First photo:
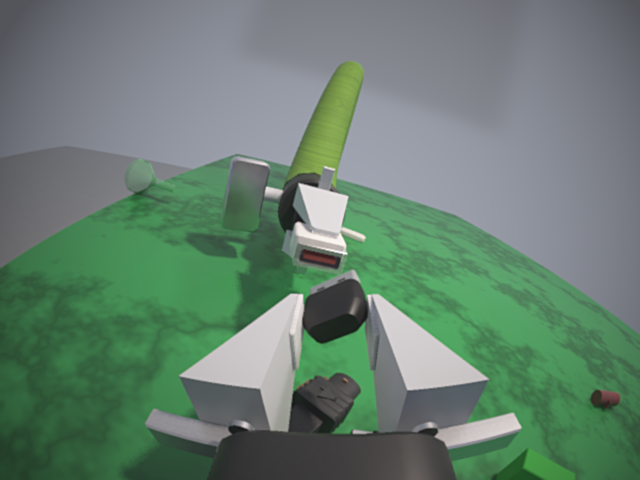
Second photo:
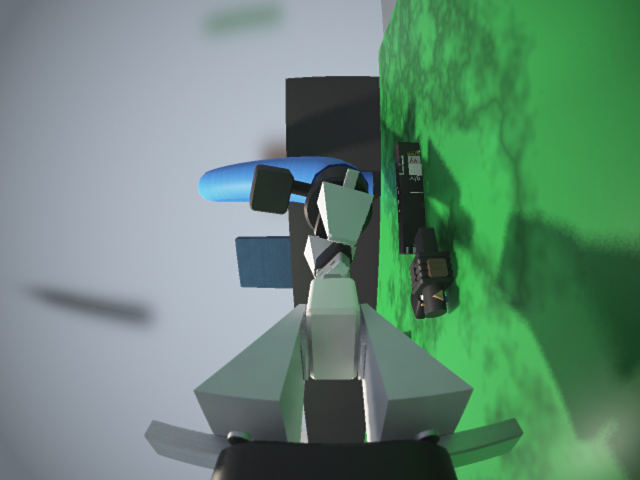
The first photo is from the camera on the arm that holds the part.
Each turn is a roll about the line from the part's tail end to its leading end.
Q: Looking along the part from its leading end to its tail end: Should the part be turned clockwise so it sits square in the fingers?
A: No

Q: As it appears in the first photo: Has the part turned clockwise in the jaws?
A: No
